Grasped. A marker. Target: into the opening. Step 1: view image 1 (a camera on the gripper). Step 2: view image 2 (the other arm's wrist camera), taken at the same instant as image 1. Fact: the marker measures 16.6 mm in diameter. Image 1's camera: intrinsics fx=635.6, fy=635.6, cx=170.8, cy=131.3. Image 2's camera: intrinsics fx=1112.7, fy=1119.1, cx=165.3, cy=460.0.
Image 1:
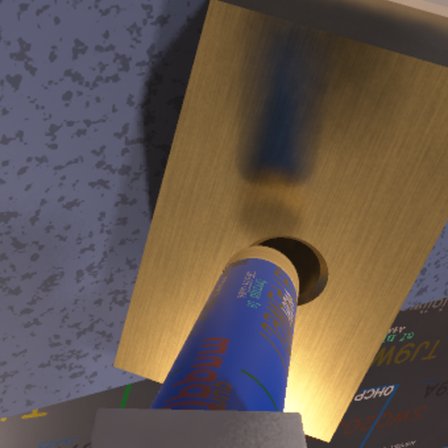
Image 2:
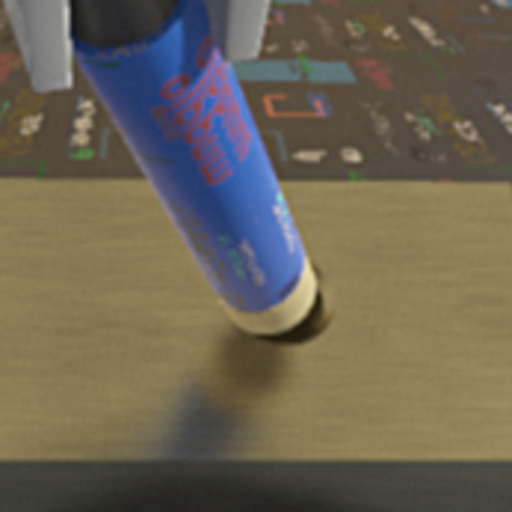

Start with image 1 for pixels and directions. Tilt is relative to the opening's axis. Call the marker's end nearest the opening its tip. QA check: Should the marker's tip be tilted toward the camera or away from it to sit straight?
The tip should be tilted 20° toward the camera.
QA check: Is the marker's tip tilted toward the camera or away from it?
The tip is tilted 20° away from the camera.
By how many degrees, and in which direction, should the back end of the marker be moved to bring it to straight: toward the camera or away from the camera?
20°, away from the camera
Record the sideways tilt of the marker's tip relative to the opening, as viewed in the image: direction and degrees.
Right, 2°
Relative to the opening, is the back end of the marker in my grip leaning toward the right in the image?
No
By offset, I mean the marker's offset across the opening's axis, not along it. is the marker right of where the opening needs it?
no
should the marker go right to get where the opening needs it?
yes
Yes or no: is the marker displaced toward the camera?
Yes
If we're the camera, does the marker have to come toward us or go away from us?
away from us
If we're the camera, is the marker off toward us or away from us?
toward us
